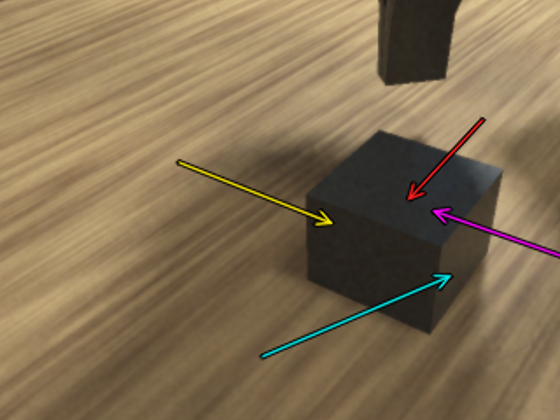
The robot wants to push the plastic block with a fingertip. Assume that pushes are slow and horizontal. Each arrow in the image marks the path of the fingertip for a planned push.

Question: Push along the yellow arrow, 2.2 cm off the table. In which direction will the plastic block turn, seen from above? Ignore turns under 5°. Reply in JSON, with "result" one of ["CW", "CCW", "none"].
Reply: {"result": "CCW"}
